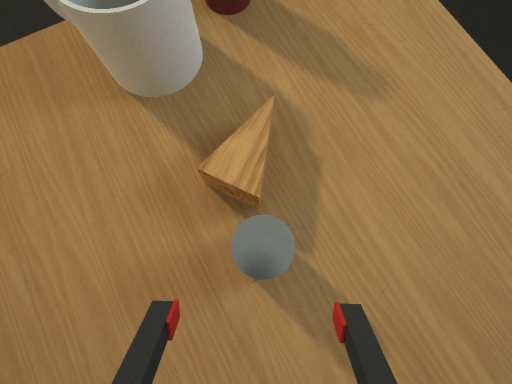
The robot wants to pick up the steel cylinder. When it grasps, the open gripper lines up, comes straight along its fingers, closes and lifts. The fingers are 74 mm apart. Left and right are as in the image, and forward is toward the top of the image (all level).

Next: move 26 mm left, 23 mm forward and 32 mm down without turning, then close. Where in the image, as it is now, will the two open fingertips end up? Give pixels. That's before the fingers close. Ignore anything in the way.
(153, 260) and (274, 262)

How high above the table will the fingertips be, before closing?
37 mm

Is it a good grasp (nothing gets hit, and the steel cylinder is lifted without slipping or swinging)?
No.
